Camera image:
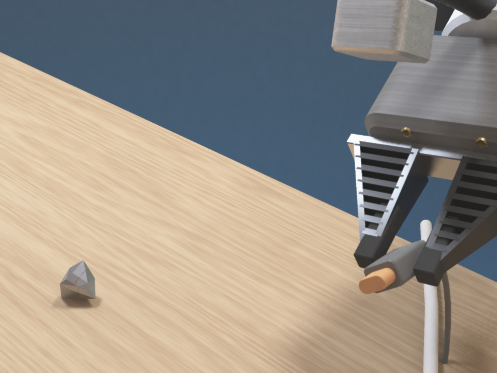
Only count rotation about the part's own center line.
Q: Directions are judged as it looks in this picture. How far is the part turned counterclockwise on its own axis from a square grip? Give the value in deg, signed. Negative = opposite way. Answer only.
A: 30
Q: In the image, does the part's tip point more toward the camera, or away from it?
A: toward
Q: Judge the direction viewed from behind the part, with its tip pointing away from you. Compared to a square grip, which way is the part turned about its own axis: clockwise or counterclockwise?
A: clockwise
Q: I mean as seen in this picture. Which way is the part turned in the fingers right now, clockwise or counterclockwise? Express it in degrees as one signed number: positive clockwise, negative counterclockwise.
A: -30
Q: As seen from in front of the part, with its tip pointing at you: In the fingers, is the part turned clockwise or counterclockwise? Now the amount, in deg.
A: 30 degrees counterclockwise
